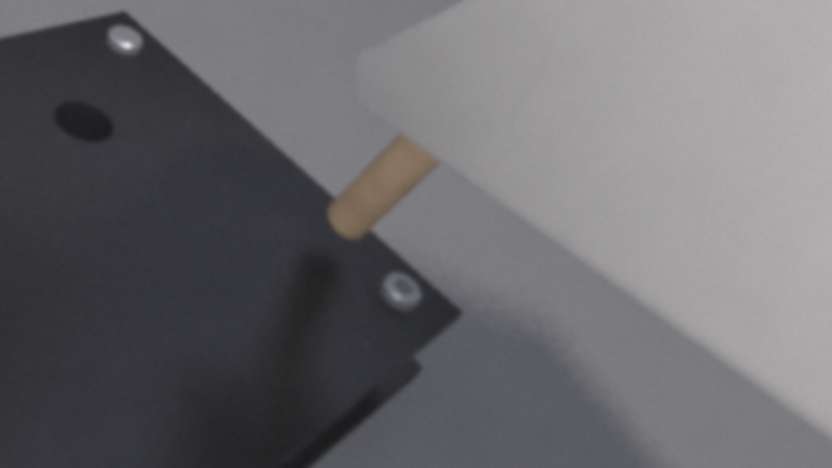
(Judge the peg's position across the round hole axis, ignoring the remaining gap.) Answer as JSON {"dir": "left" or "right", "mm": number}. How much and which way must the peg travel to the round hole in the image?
{"dir": "left", "mm": 30}
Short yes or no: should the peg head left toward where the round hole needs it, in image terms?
Yes
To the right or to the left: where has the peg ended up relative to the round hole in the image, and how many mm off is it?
To the right, 30 mm
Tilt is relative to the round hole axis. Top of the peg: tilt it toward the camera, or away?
Away
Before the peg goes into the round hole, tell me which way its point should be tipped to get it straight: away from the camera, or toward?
Toward
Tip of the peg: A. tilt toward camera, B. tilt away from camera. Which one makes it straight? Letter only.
A
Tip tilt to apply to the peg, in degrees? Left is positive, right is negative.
-8°
